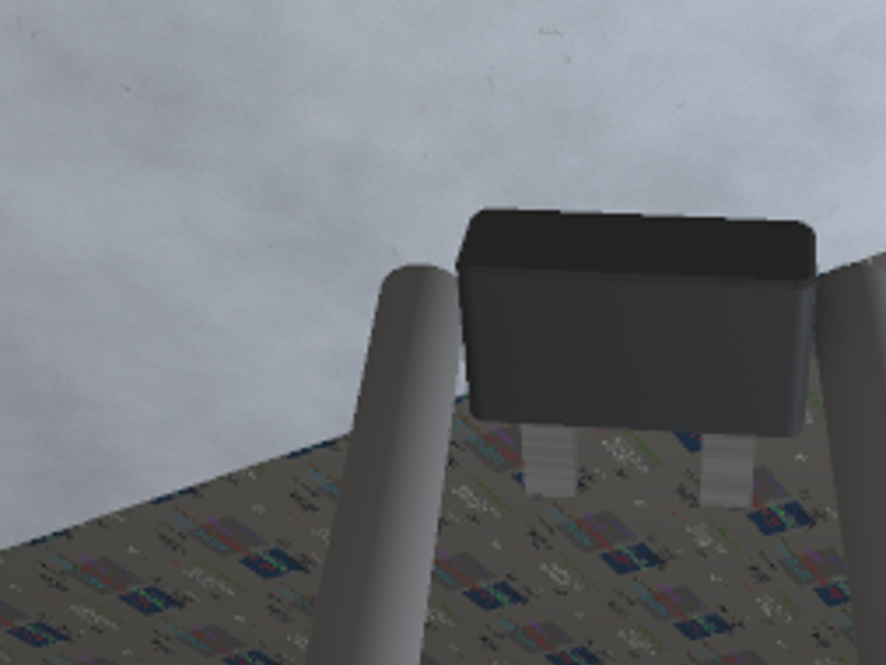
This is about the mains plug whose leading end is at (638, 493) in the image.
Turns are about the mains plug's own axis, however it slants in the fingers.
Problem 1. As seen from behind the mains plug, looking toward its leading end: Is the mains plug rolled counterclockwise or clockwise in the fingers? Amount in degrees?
5° clockwise

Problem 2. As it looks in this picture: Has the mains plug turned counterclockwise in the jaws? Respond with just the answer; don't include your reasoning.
no

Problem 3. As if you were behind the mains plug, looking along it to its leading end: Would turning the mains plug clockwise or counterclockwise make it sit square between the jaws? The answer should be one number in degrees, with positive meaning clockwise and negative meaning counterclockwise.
-5
